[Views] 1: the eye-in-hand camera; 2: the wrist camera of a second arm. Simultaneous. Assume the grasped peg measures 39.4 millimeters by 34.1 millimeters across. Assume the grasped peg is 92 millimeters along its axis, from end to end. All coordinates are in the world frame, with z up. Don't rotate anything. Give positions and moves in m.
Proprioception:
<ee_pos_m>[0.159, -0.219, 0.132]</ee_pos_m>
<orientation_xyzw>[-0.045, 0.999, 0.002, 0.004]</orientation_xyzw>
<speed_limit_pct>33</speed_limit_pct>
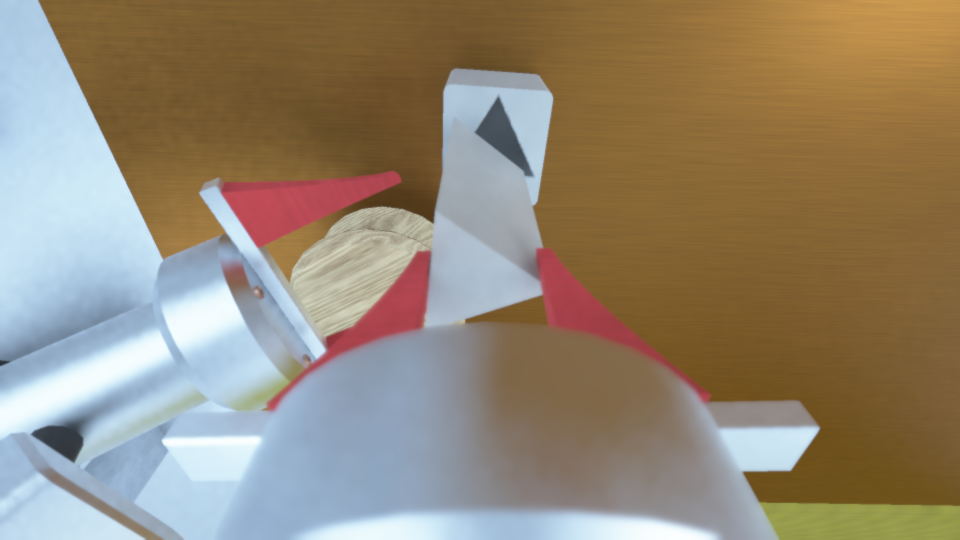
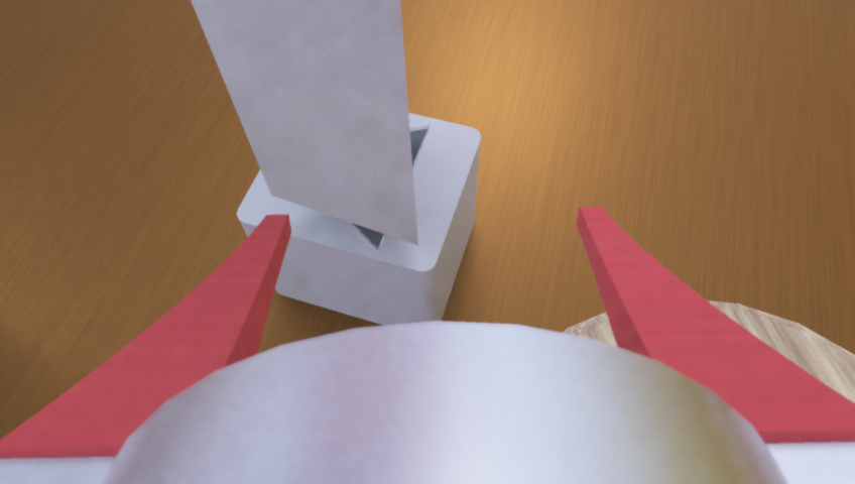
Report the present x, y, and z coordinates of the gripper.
[0.159, -0.219, 0.132]
